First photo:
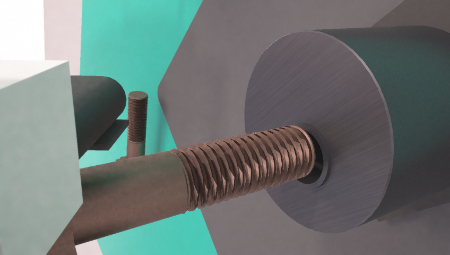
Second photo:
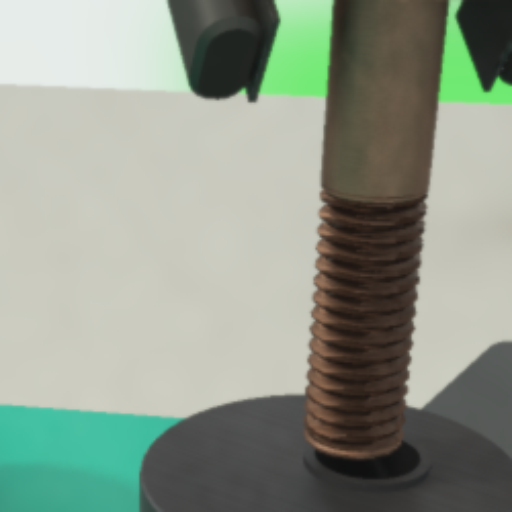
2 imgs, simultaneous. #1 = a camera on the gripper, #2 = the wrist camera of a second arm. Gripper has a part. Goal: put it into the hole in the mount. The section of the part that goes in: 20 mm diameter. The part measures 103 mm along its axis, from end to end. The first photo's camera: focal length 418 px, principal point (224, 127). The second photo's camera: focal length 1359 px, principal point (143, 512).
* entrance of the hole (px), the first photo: (302, 156)
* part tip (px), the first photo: (297, 150)
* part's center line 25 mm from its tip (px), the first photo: (242, 164)
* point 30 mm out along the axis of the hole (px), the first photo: (237, 173)
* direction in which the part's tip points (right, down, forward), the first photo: [0.83, -0.16, 0.54]
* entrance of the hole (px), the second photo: (367, 455)
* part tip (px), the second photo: (352, 438)
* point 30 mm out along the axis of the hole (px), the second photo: (380, 312)
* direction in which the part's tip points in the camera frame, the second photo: [0.00, 0.87, 0.49]
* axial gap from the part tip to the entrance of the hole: 3.6 mm
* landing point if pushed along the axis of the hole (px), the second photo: (350, 455)
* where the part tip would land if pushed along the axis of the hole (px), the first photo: (304, 149)

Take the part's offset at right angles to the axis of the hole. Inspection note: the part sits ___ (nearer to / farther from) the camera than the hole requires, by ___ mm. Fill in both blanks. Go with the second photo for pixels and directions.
Nearer to, 0.7 mm

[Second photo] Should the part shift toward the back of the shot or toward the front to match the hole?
Toward the back
